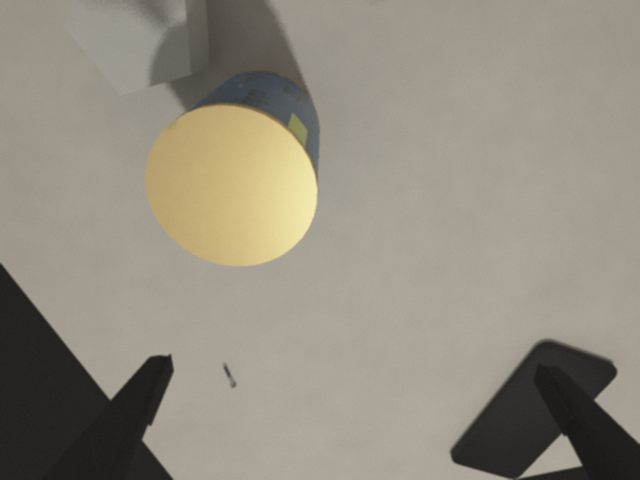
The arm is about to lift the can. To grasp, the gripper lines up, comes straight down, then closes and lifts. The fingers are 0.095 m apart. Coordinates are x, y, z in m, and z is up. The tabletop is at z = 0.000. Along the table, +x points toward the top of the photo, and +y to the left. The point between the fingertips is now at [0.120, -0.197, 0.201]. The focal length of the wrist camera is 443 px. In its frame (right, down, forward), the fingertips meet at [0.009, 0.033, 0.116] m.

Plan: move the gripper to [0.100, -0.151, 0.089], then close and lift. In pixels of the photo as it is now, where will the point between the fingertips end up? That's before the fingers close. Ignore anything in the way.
[248, 235]

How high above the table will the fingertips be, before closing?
0.089 m

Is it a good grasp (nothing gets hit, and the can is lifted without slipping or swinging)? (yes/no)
no
